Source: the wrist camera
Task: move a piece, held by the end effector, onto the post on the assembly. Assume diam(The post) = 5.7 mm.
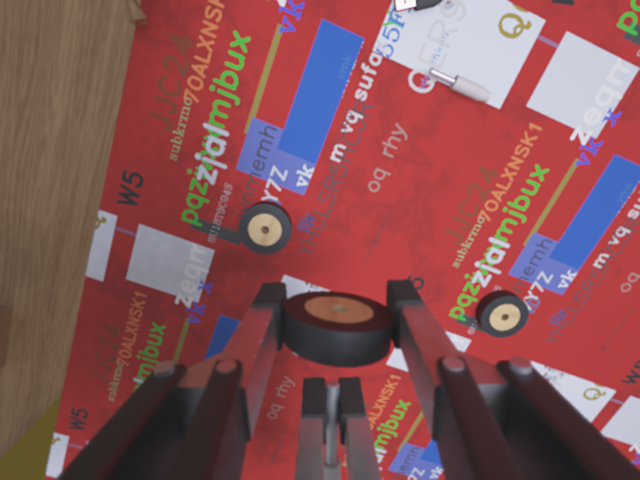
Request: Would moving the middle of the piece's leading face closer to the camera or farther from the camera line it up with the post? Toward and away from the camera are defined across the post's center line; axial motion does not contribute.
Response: farther
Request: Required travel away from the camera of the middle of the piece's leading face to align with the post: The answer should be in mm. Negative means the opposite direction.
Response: 16.3
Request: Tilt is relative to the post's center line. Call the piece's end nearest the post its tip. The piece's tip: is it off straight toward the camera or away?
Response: Toward, by 4°.
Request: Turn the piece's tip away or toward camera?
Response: away
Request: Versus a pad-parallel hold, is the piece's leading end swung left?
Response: yes
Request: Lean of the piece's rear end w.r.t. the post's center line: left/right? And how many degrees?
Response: right, 5°
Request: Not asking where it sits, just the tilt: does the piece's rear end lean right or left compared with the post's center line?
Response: right
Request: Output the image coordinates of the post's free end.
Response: (332, 383)
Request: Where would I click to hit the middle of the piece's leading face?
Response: (335, 339)
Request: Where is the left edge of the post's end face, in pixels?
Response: (327, 382)
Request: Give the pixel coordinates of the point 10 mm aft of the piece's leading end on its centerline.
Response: (338, 313)
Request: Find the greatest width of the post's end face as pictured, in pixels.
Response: 10 px
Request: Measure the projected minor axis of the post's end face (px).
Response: 7 px
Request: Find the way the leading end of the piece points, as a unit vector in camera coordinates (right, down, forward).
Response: [-0.10, 0.98, 0.16]
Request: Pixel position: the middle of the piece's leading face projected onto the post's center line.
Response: (334, 319)
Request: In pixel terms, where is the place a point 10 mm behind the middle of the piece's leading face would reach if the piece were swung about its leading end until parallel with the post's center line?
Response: (336, 314)
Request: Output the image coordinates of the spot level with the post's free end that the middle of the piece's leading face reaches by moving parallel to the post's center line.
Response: (333, 410)
